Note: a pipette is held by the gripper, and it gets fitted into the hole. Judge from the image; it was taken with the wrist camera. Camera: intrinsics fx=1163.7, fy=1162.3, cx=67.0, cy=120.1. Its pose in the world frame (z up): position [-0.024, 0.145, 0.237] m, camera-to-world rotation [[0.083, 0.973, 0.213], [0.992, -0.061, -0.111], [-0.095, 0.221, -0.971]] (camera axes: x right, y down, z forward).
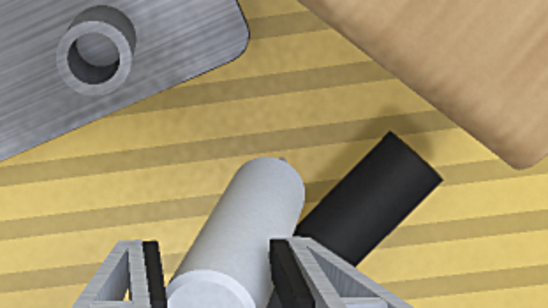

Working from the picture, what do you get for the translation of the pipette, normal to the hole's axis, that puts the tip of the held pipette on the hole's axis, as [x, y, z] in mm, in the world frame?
[-20.3, -32.7, 0.0]
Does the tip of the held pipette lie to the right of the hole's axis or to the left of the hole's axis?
right
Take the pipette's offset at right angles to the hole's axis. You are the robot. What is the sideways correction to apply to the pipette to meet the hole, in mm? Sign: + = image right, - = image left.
-34.3 mm
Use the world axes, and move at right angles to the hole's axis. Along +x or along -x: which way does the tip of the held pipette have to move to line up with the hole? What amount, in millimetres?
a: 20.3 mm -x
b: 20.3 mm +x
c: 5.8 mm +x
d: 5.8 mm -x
a
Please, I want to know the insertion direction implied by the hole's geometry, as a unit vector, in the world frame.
[0.00, 0.00, -1.00]
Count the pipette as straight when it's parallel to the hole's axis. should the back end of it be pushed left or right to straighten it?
right
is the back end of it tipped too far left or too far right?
left
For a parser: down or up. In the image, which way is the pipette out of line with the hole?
down
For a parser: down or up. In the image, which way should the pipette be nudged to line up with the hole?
up
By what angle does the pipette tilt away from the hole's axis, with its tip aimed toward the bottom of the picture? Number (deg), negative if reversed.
-0.3
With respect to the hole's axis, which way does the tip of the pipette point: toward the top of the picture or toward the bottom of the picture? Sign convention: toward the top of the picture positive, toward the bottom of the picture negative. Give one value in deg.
+0.3
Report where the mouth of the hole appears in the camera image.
(93, 58)
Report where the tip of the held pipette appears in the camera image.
(282, 161)
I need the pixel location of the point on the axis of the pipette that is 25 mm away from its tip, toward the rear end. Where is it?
(263, 201)
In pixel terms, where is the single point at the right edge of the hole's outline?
(120, 59)
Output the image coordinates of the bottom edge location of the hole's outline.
(93, 84)
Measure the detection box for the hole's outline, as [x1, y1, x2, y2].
[67, 32, 120, 84]
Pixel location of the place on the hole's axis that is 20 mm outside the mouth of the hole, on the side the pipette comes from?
(84, 79)
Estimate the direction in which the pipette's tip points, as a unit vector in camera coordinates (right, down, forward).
[0.29, -0.22, 0.93]
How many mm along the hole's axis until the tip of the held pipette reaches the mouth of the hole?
Hard to tell from nearly end-on: probably 0 to 18 mm. A look from the side would settle it.
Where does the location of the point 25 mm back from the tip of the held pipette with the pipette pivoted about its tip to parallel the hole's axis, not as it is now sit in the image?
(295, 202)
